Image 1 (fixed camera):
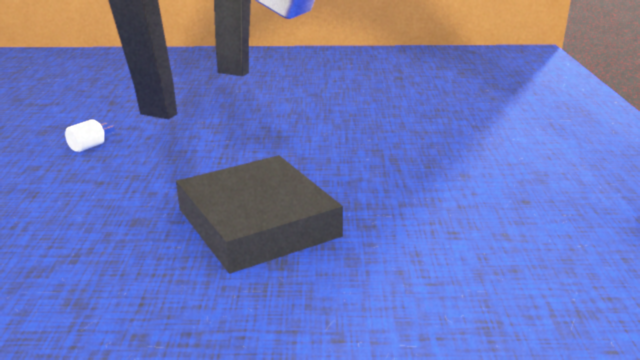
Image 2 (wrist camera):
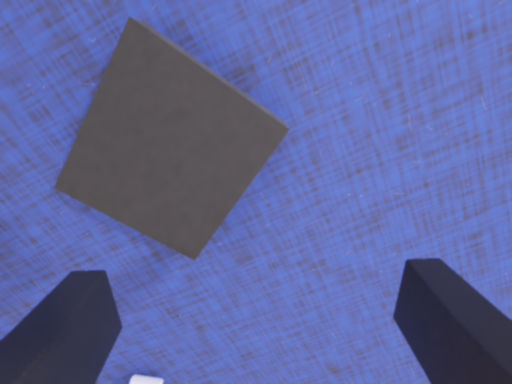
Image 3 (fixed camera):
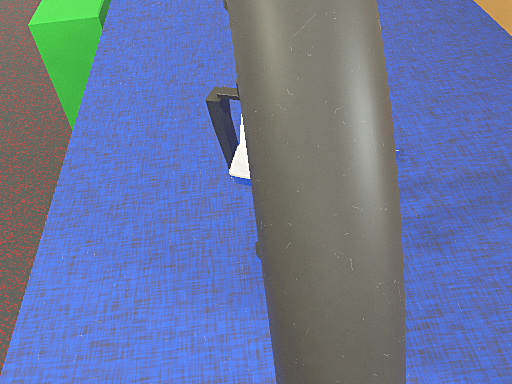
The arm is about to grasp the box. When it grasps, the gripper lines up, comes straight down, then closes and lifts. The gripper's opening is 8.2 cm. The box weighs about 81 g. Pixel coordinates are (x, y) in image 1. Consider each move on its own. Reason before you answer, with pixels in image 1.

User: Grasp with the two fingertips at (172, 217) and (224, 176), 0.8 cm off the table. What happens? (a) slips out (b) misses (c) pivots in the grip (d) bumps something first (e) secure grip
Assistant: Way in: clear.
The fingers overlap it by 2.0 cm from their tips.
They meet a corner or a slope.
That's too steep for friction to hold.
Answer: a

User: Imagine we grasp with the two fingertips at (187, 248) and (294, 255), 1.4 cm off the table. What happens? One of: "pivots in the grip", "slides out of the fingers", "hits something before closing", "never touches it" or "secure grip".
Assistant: Way in: clear.
The fingers overlap it by 1.5 cm from their tips.
They meet a corner or a slope.
That's too steep for friction to hold.
Answer: slides out of the fingers
